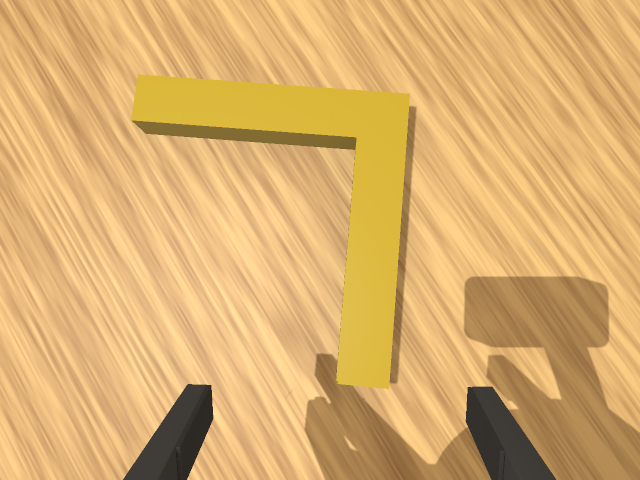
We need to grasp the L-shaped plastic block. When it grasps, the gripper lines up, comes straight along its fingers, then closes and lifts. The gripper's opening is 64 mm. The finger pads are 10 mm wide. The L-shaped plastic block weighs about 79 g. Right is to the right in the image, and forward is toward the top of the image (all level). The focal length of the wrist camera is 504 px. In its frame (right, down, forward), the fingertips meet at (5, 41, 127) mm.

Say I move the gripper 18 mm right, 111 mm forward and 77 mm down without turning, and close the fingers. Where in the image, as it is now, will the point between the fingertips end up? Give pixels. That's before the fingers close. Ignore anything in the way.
(379, 104)

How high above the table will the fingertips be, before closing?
22 mm

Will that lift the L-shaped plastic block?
No.

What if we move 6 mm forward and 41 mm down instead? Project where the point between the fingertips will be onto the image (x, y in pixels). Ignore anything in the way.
(337, 361)
